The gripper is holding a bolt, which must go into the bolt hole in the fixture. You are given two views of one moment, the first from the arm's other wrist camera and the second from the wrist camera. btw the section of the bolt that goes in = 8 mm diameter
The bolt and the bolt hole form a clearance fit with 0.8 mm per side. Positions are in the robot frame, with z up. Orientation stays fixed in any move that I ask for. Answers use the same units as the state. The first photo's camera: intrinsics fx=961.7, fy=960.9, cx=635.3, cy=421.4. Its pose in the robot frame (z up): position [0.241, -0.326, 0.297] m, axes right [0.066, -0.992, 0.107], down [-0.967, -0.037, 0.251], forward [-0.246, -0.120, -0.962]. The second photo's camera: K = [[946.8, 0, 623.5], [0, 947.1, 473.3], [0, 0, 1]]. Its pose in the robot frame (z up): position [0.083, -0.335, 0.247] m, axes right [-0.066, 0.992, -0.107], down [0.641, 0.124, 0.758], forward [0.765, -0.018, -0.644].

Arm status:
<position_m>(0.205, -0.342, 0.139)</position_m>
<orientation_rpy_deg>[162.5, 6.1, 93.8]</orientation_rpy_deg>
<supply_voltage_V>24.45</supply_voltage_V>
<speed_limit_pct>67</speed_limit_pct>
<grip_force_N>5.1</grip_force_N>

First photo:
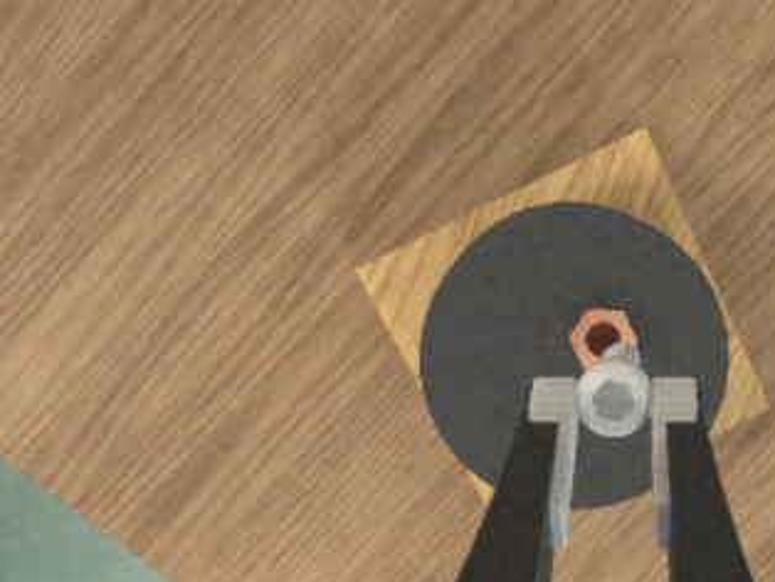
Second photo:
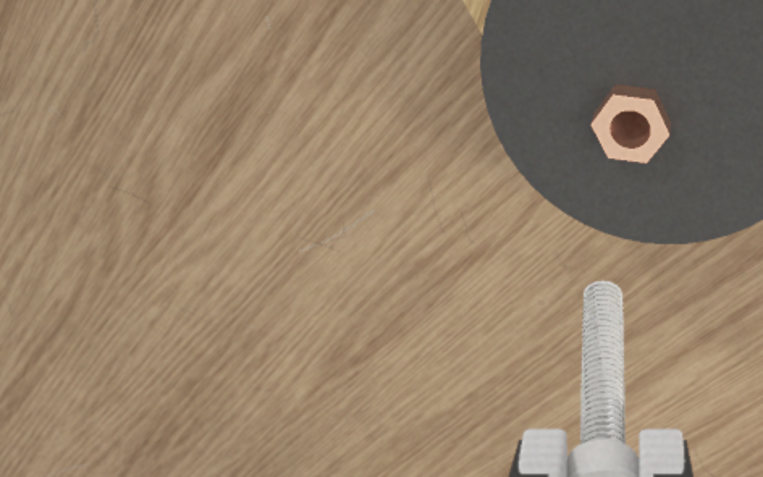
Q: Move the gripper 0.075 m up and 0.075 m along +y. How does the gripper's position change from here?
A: (0.000, 0.075, 0.075)
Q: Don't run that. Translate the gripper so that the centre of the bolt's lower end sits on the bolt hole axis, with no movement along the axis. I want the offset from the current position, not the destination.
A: (-0.005, 0.000, 0.000)
